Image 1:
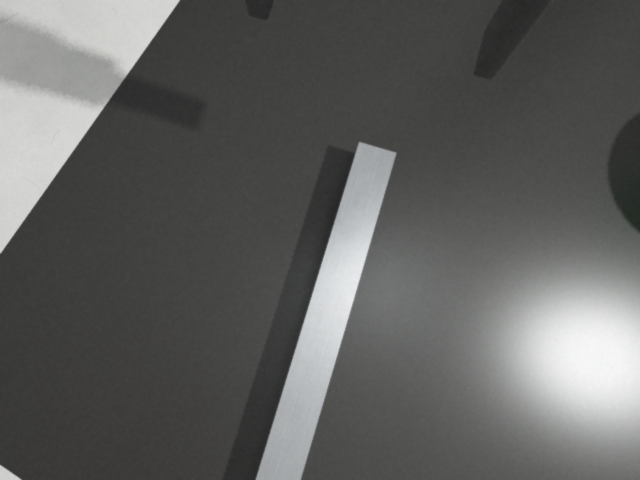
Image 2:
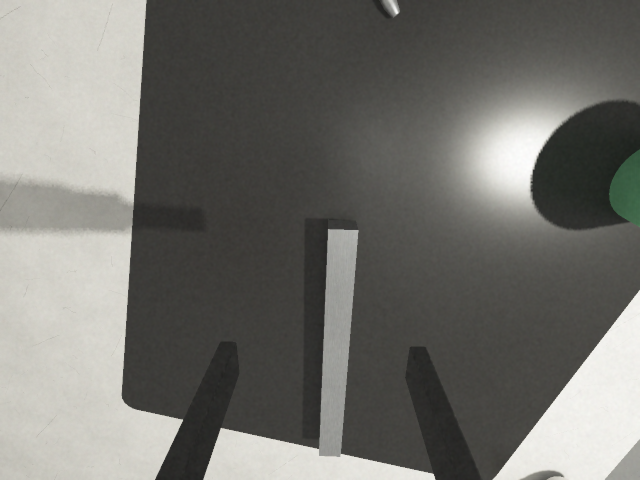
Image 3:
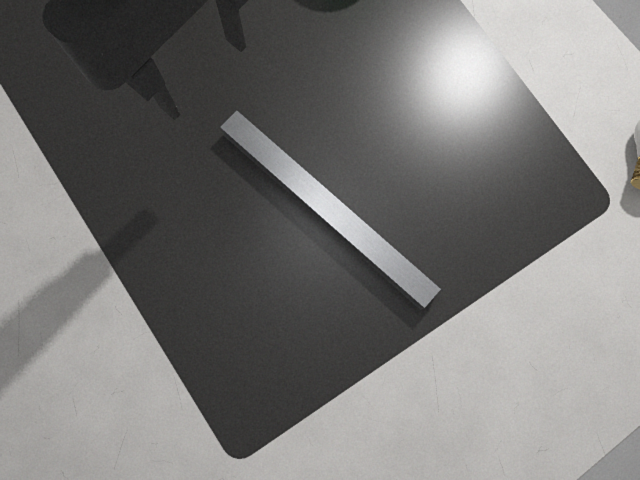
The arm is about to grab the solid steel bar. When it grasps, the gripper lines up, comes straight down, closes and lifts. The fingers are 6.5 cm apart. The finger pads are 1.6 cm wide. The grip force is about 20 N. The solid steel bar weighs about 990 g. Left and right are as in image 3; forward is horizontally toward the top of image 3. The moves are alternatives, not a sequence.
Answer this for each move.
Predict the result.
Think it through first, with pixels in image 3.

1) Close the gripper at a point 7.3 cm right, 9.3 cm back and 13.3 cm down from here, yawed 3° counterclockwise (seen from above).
Open fingertips: (281, 262) and (325, 208)
Their height above the table: 1.2 cm
Way in: a finger hits the solid steel bar at (323, 196).
Answer: A finger hits the solid steel bar on the way in.

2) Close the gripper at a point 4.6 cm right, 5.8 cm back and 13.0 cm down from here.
Open fingertips: (250, 223) and (298, 172)
Their height above the table: 1.6 cm
Way in: a finger hits the solid steel bar at (295, 162).
Answer: A finger hits the solid steel bar on the way in.
